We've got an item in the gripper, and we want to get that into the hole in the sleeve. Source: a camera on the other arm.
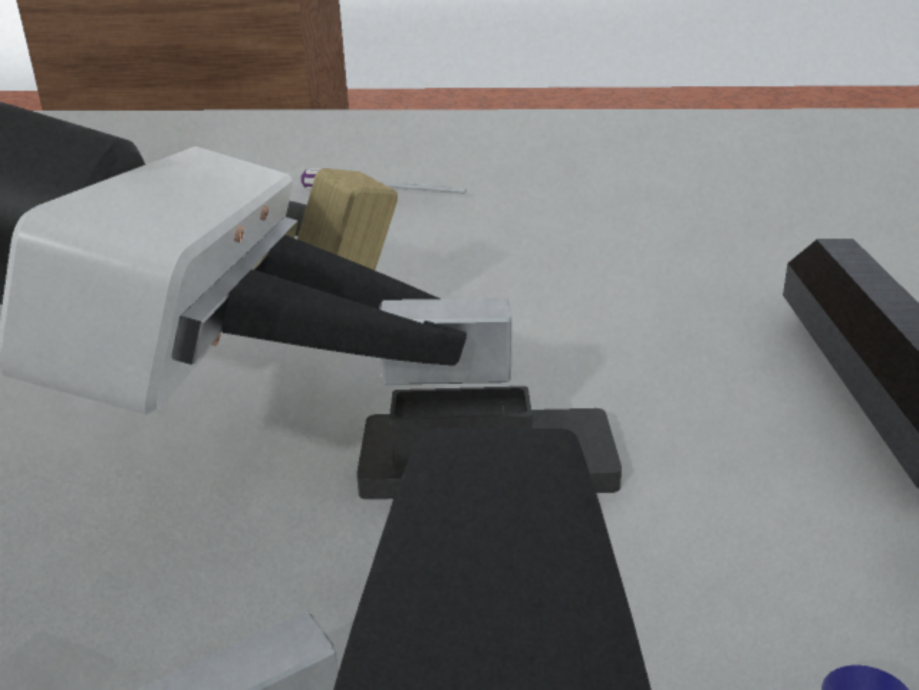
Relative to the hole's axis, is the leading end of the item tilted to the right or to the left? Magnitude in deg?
1° left
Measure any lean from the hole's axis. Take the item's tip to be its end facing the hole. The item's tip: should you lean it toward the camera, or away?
toward
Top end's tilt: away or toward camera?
toward
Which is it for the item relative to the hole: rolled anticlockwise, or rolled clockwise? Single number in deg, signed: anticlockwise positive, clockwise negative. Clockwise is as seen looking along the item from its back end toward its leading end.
0
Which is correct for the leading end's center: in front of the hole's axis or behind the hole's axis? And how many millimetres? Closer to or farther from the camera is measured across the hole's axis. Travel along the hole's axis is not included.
6.3 mm behind
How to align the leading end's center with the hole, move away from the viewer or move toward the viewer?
Toward
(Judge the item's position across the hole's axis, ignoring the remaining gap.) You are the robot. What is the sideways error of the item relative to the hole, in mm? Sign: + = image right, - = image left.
-4.2 mm
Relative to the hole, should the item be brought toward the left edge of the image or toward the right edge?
It should be brought toward the right edge.
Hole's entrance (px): (460, 402)
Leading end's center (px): (446, 372)
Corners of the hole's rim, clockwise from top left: (396, 391), (524, 388), (527, 413), (393, 417)
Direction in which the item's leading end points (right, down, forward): [0.02, 0.88, 0.48]
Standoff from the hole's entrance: 7.9 mm
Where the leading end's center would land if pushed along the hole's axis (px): (447, 393)
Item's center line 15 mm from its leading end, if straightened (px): (444, 332)
